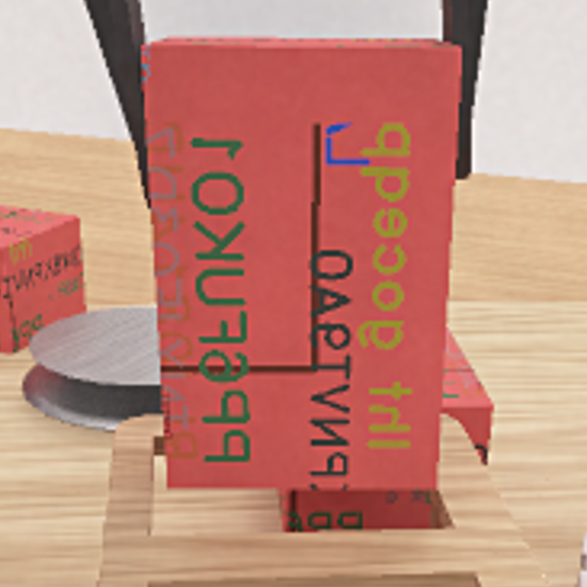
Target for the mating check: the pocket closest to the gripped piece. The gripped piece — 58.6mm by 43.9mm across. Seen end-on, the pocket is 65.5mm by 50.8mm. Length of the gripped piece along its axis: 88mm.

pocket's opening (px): (293,478)
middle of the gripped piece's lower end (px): (303,453)
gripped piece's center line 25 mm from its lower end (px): (303,349)
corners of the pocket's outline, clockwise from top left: (153,435), (412,432), (455,528), (149,536)
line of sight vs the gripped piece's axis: 69°
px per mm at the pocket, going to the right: 4.3
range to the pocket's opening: 26.0 cm
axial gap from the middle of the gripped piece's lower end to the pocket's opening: 4.2 mm
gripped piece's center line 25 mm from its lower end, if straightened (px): (306,351)
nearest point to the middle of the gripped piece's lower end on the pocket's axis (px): (294,462)
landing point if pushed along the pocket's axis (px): (302,469)

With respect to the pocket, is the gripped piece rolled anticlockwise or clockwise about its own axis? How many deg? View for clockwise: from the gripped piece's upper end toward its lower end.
6° clockwise

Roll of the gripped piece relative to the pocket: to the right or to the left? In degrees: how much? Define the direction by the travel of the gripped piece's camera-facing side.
6° left

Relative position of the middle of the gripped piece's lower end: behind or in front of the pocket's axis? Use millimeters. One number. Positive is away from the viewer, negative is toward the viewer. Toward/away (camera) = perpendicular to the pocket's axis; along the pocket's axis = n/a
5.4

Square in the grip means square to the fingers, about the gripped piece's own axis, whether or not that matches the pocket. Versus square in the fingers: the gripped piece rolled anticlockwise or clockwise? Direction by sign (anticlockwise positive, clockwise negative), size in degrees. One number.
0

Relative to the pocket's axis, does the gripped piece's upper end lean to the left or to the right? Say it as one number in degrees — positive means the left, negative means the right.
2

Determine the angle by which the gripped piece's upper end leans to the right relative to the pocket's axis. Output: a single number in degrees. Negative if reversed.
-2

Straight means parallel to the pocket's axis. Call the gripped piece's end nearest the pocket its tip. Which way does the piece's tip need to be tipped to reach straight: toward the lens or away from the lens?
Away from the lens, by 4°.

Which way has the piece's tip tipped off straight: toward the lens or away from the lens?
Toward the lens, by 4°.
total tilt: 4°
